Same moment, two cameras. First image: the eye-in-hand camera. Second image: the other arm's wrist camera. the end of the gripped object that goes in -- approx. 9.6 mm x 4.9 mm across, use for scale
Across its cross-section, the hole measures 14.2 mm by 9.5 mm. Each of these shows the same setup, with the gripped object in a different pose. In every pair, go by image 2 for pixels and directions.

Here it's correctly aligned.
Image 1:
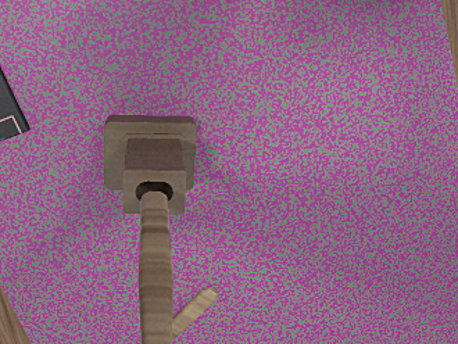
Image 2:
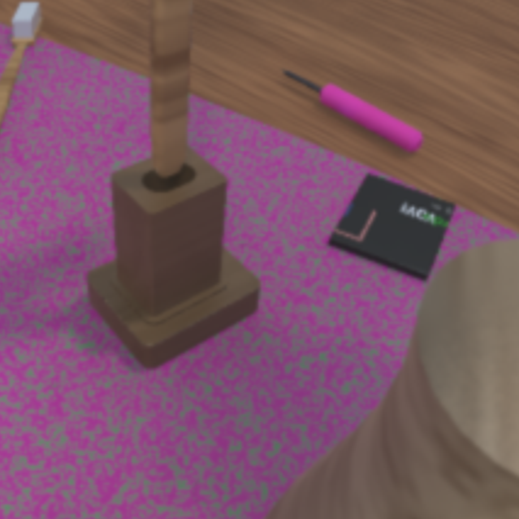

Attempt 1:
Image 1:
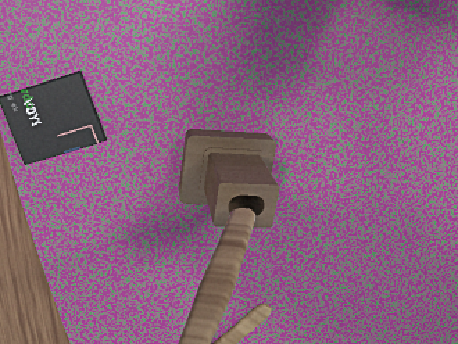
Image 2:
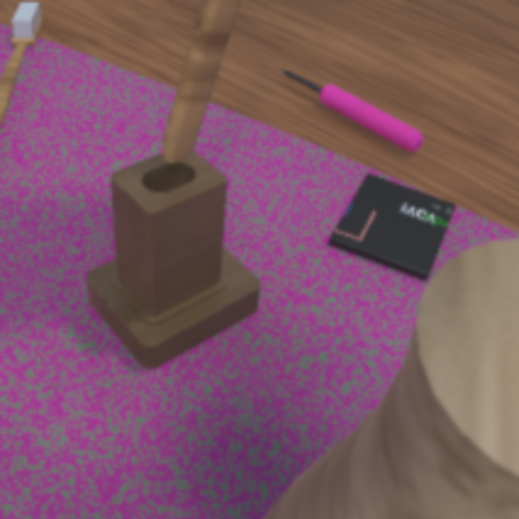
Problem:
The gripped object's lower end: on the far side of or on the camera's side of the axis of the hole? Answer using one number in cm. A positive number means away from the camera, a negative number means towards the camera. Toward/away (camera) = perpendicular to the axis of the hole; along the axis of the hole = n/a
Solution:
0.11

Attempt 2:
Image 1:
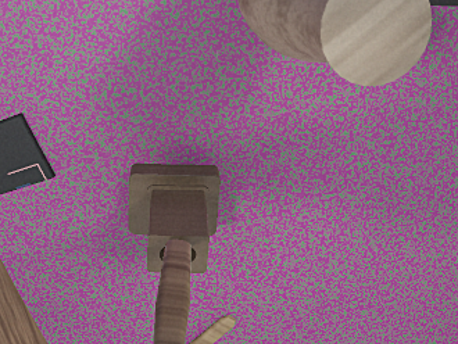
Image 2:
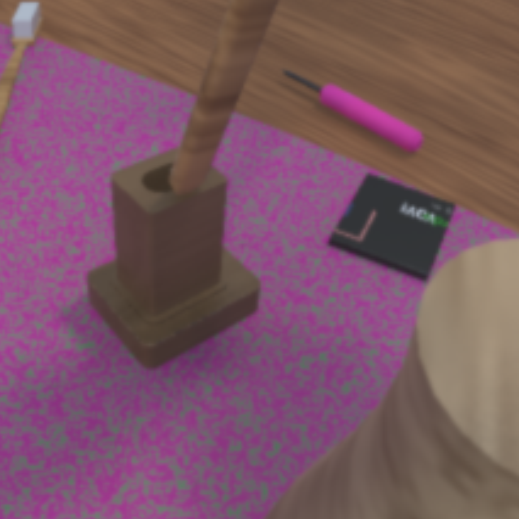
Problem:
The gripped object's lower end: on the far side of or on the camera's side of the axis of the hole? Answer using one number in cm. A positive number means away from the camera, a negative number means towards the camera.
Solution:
-0.52

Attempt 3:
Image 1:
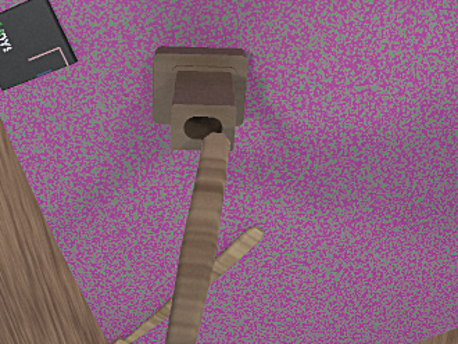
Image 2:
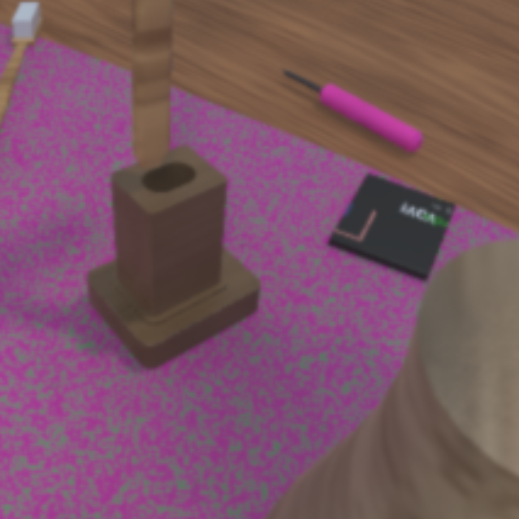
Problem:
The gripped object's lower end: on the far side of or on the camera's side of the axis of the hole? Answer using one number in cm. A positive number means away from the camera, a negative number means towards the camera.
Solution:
-0.27

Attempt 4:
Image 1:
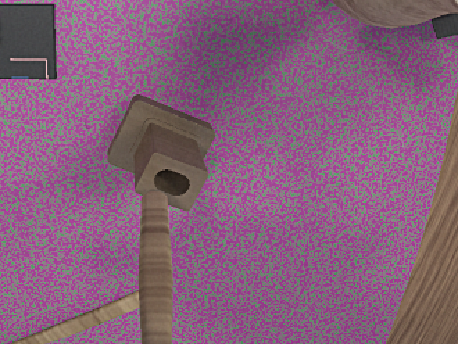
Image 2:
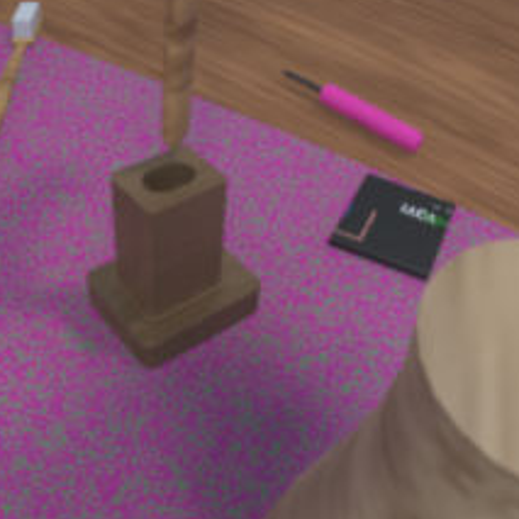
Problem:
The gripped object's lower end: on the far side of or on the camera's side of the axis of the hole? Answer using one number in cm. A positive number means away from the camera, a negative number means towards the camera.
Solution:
0.72
